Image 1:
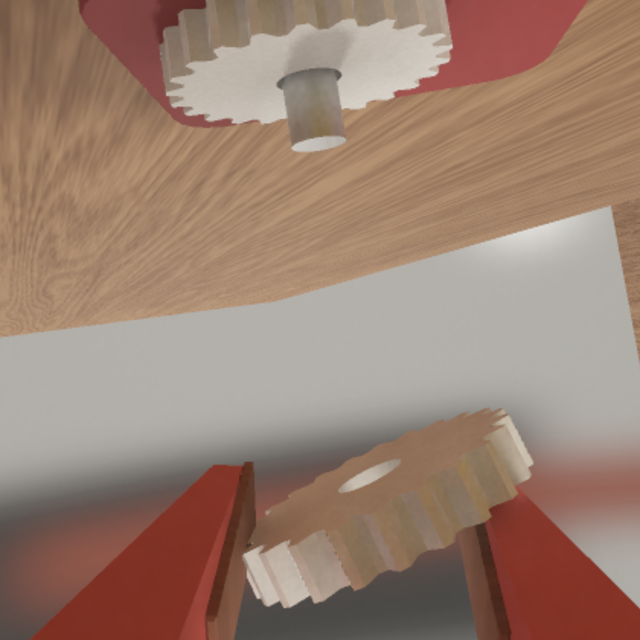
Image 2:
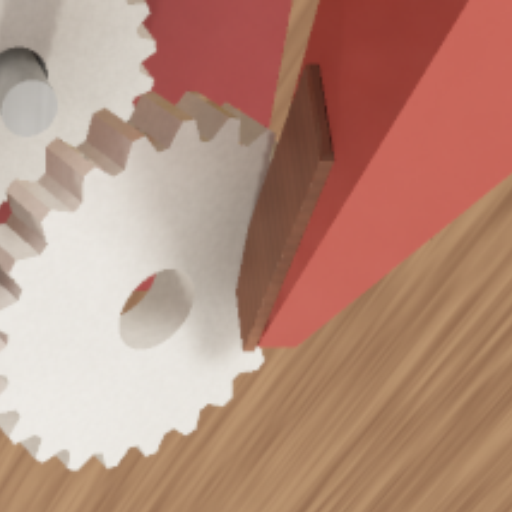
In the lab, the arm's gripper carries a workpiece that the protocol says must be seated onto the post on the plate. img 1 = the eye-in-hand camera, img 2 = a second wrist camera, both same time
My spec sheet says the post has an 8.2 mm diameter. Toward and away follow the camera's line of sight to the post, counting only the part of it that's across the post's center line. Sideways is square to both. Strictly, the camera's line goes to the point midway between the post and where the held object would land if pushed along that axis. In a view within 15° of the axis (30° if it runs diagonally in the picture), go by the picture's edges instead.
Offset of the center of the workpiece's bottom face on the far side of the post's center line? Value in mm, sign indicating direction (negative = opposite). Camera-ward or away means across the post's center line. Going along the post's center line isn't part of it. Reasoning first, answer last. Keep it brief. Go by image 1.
Image 1: leading end at (369, 475), post at (318, 144)
Image 2: leading end at (120, 279), post at (29, 108)
Let g be the gap along the axis, d the offset away from image 1's camera, and s the offset to the right in image 1
s ≈ -0.1 mm
In image 1 it looks 47.0 mm out along the axis: 0.97 g + 0.24 d = 47.0
In image 2 it looks 21.0 mm out along the axis: 0.45 g + 0.78 d + 0.44 s = 21.0
Solving: g = 48.7 mm, d = -1.1 mm
Final answer: -1.1
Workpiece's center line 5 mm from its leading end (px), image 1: (385, 508)
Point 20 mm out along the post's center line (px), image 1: (339, 277)
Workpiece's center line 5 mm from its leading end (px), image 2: (145, 300)
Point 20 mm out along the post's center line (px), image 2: (62, 173)
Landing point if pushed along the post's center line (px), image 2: (29, 101)
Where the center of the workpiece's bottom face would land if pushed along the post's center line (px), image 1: (318, 142)
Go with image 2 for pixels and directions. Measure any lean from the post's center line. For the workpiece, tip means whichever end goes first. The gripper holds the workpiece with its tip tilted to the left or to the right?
The tip is tilted to the left.
